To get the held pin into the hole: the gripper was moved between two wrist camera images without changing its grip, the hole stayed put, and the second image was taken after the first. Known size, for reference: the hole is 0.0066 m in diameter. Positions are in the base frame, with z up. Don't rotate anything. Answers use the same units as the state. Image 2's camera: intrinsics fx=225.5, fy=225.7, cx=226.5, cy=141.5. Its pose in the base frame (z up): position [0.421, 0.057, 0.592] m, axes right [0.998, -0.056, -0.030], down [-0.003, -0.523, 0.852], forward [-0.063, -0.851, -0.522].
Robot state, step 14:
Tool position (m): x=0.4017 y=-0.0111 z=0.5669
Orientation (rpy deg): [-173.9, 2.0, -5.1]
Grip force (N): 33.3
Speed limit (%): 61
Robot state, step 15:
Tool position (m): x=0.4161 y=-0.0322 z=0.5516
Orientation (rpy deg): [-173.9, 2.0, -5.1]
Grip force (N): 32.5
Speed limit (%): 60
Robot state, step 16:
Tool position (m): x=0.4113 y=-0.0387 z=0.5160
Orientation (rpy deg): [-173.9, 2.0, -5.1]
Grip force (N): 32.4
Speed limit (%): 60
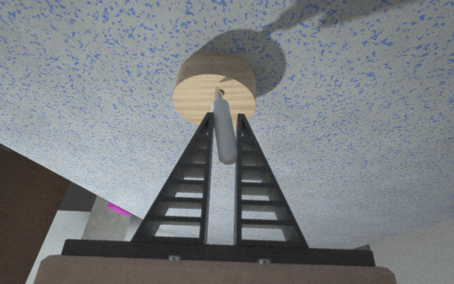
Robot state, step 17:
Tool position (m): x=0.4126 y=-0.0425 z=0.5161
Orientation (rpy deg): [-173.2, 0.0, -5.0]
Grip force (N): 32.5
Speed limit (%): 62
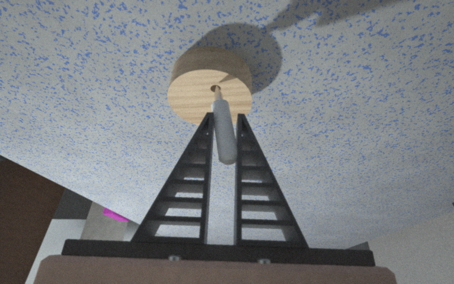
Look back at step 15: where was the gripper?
x=0.4161 y=-0.0322 z=0.5516

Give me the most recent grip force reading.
32.5 N

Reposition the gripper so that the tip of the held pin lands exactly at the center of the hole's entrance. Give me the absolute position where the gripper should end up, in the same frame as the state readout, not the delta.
x=0.4114 y=-0.0467 z=0.5142

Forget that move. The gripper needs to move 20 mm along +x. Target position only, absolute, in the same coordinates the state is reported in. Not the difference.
x=0.4326 y=-0.0425 z=0.5161
